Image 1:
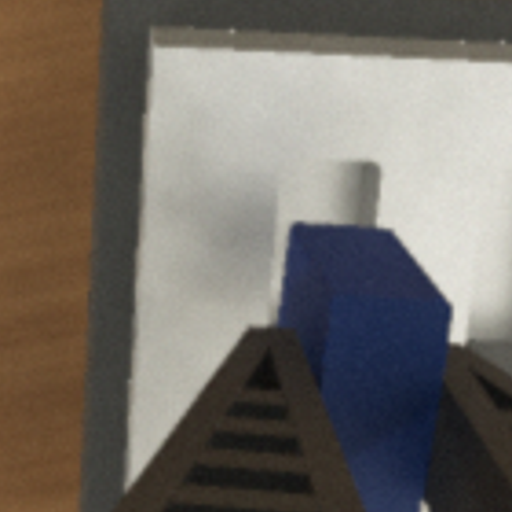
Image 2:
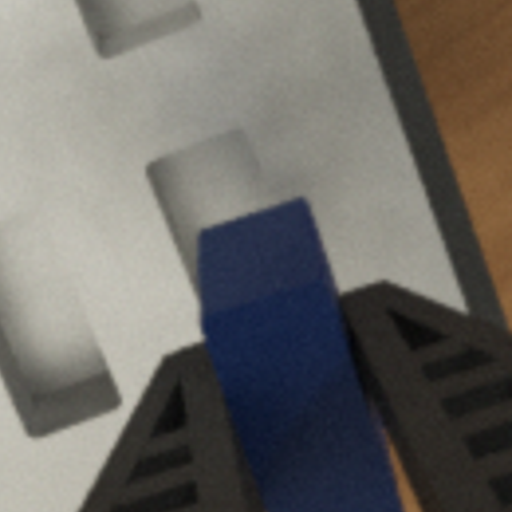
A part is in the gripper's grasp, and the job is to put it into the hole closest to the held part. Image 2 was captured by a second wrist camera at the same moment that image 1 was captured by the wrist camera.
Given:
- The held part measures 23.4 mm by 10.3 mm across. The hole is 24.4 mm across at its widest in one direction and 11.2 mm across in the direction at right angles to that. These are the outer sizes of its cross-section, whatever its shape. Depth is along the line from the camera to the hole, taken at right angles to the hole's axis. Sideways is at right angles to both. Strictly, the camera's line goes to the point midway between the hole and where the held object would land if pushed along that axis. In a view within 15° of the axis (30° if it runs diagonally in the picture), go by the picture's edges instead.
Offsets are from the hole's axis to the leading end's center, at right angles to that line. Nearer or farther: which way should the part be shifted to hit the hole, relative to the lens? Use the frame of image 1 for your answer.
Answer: Farther
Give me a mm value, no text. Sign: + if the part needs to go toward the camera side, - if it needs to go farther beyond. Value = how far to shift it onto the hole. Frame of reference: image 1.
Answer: -1.8
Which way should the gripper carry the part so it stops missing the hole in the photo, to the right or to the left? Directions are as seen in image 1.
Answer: It should carry it to the right.
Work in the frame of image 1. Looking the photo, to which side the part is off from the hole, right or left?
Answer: Left
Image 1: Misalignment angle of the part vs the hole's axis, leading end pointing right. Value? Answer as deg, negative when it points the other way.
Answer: -3
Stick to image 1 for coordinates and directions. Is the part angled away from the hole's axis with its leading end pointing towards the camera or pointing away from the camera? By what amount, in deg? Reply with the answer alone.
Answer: 2° towards
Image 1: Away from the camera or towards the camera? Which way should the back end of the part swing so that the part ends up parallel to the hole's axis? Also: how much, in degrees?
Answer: 2° towards
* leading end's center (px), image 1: (327, 341)
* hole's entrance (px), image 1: (322, 266)
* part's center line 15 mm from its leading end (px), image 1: (357, 398)
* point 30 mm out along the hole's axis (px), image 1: (363, 357)
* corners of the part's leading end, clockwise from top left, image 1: (289, 220), (396, 228), (362, 456), (260, 450)
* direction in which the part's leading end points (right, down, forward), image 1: [-0.06, -0.33, 0.94]
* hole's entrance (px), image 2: (234, 249)
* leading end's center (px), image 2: (290, 330)
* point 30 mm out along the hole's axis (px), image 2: (259, 350)
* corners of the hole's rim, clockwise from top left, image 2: (141, 164), (244, 124), (324, 332), (225, 369)
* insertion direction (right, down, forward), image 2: [0.03, -0.33, 0.94]
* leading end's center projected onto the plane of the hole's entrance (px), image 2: (264, 242)
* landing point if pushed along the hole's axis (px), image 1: (295, 261)
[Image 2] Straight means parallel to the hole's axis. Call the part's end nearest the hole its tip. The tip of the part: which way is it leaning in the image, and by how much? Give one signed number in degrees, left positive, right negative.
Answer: -3°
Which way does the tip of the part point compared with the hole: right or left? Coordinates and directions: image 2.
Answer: Right
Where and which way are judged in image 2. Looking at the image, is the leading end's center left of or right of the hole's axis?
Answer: right
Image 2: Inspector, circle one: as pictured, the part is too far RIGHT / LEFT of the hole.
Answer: Right
